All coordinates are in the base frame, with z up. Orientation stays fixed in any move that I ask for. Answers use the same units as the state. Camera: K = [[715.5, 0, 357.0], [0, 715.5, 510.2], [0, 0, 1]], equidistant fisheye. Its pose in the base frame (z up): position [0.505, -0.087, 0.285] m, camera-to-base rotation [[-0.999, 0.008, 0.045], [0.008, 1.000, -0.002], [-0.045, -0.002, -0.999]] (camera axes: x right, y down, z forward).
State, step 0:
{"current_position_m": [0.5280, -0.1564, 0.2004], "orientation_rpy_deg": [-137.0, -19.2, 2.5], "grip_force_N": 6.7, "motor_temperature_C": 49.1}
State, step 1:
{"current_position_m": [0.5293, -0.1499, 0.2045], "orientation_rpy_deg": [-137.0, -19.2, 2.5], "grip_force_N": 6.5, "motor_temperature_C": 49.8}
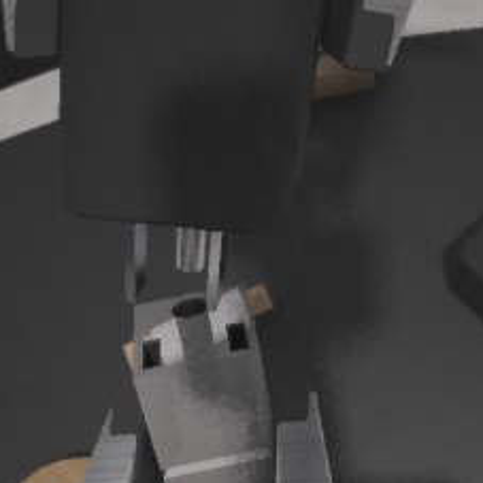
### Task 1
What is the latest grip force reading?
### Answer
6.5 N
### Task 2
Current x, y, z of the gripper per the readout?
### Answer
[0.5293, -0.1499, 0.2045]
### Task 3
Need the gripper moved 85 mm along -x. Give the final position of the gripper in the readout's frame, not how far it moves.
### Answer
[0.4443, -0.1499, 0.2045]
